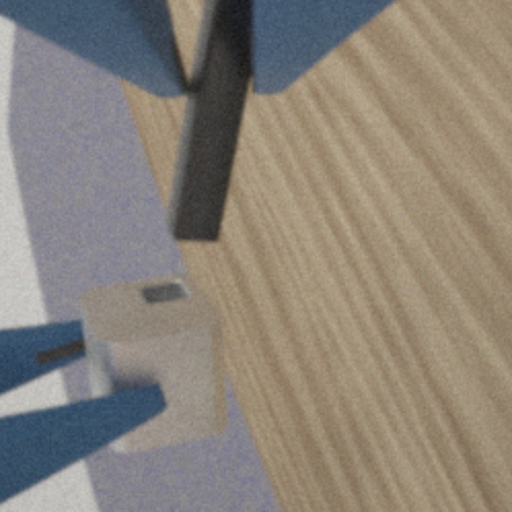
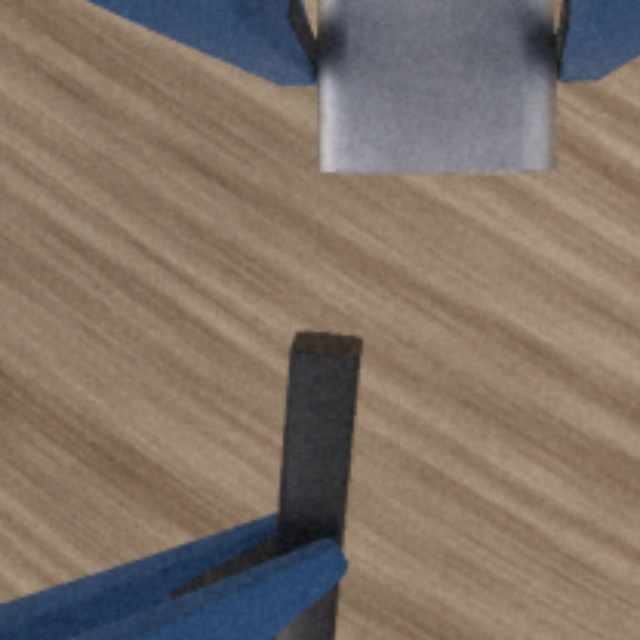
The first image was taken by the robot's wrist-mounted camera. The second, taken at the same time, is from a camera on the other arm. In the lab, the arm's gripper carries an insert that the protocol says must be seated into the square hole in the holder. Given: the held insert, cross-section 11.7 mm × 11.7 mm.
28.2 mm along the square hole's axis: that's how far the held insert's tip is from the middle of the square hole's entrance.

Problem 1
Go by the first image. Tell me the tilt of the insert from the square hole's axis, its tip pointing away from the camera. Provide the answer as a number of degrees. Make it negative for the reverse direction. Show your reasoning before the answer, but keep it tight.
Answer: If it were straight, the insert would be seen about 69° from end-on
It's seen about 65° from end-on
Its rear end leans 69 - 65 = 4° nearer to the camera, so its tip points further from the camera
So: 4
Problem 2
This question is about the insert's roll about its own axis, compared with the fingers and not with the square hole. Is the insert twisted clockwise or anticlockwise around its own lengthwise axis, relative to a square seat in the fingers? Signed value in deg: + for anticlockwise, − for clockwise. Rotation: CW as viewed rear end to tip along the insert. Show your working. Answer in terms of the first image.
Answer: Across its tip, its midline runs from (168, 230) to (214, 232)
Square in the fingers, that would run from (168, 227) to (214, 235)
So it's rolled about 17° anticlockwise
So: 17
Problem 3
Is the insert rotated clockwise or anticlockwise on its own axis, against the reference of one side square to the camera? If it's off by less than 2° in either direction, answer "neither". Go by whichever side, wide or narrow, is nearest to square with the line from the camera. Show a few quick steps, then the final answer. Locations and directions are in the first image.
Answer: Across its tip, its midline runs from (168, 230) to (214, 232)
Square to the camera, that would run from (168, 227) to (214, 235)
So it's rolled about 18° anticlockwise
So: anticlockwise
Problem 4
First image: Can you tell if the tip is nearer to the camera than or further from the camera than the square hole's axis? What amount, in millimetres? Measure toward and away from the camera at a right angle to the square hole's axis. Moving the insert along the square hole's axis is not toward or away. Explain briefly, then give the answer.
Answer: The first image: tip at (191, 231), square hole at (163, 291)
The second image: tip at (327, 343), square hole at (488, 172)
Let g be the gap along the axis, d the offset away from the first image's camera, and s the offset to the right in the first image
s ≈ 8.4 mm
In the first image it looks 14.2 mm out along the axis: 0.9 g + 0.43 d - 0.01 s = 14.2
In the second image it looks -27.2 mm across the axis (right is positive): 0.97 d - 0.25 s = -27.2
Solving: g = 28.2 mm, d = -25.9 mm
So: 25.9 mm nearer
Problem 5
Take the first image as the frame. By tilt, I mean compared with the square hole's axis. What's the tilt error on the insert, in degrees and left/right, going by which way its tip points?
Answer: 12° left
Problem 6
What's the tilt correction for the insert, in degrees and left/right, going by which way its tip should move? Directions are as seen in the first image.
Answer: 12° right
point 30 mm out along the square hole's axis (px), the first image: (157, 193)
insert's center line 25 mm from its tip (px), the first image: (209, 136)
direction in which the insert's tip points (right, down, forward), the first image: [-0.18, 0.95, 0.26]
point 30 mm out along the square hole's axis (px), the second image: (490, 354)
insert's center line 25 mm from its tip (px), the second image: (315, 477)
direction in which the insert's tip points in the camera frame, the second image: [0.12, -0.99, -0.10]
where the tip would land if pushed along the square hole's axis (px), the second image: (325, 175)
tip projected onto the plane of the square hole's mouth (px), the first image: (197, 332)
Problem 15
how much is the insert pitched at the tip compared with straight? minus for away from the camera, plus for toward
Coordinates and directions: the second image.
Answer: +11°
